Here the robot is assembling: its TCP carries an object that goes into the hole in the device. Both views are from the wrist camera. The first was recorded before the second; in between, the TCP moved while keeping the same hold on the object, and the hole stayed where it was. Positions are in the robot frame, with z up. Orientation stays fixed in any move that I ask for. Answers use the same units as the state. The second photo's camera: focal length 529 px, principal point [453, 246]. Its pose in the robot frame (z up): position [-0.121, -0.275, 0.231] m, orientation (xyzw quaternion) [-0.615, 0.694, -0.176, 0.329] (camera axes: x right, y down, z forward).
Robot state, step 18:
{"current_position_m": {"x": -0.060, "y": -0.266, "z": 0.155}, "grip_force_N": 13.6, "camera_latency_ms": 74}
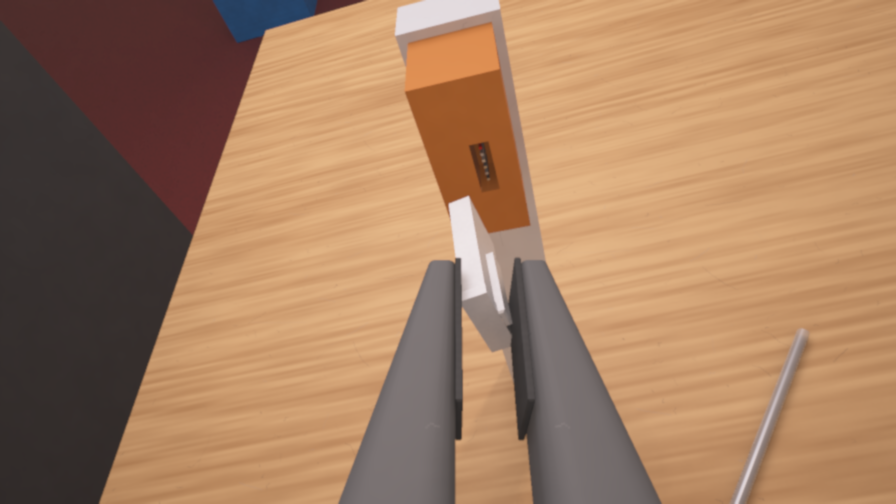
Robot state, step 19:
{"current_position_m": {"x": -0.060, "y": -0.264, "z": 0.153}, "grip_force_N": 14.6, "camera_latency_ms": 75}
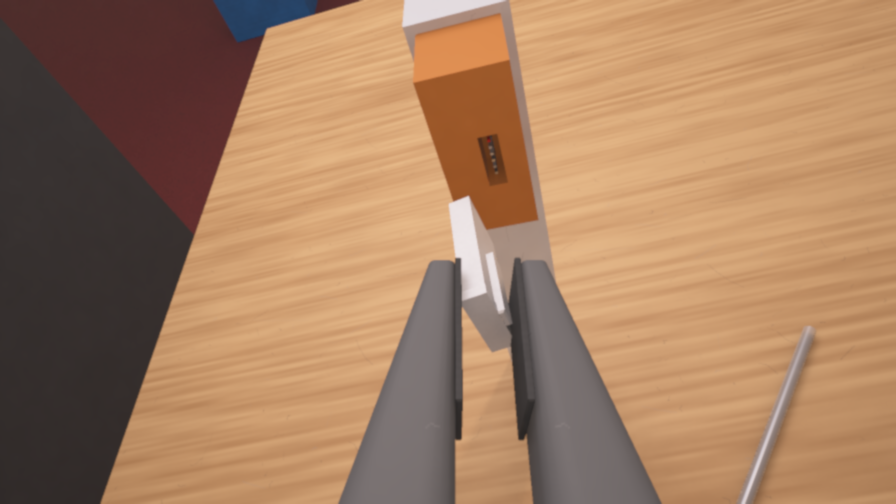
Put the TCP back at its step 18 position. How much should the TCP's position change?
{"x": 0.000, "y": -0.002, "z": 0.002}

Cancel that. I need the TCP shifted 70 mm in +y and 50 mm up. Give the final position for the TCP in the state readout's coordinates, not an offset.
{"x": -0.060, "y": -0.194, "z": 0.203}

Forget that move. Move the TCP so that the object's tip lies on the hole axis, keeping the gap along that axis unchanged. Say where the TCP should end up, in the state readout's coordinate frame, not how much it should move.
{"x": -0.060, "y": -0.270, "z": 0.153}
